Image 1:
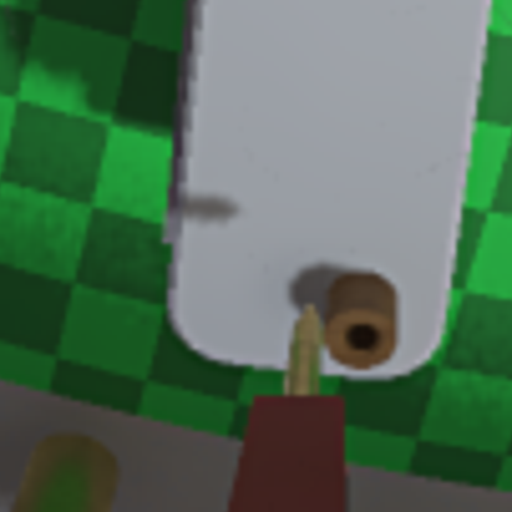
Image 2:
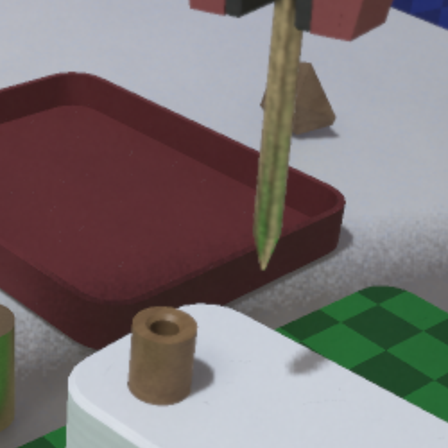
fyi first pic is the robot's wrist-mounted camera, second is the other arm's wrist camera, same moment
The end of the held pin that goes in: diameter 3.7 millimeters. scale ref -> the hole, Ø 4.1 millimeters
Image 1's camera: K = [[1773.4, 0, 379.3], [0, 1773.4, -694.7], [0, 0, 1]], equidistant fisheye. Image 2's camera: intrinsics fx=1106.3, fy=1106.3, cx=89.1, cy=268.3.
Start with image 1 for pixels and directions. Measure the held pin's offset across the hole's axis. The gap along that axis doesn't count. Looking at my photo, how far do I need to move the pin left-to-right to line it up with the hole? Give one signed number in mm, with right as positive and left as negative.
+6.0 mm
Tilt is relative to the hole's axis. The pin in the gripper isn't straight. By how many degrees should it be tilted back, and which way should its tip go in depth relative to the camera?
3°, tip away from the camera
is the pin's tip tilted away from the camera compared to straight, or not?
no
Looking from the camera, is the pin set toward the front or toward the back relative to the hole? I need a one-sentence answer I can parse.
It is set toward the front.
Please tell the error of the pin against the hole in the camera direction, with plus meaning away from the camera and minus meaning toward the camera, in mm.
-10.5 mm
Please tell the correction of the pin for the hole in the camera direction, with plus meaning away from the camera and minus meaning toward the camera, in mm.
+10.5 mm
